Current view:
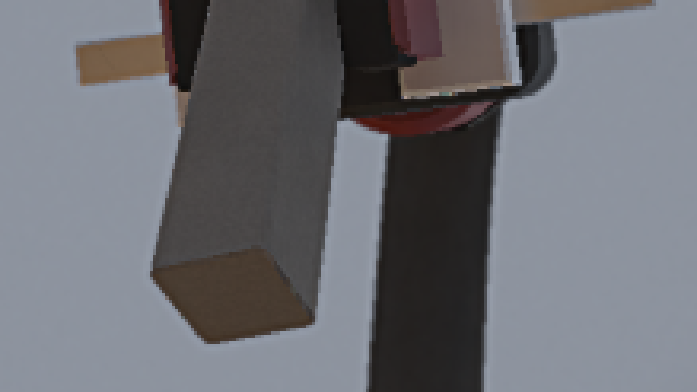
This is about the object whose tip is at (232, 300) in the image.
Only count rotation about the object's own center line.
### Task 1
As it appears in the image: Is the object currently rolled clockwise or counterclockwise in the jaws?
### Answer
Counterclockwise

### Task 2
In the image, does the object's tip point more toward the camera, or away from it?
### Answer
Toward

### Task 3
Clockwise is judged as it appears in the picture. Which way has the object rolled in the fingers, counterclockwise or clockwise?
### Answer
Counterclockwise

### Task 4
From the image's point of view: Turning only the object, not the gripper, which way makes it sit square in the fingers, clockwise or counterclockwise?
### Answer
Clockwise

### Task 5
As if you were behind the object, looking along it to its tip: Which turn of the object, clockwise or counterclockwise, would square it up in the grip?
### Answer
Counterclockwise
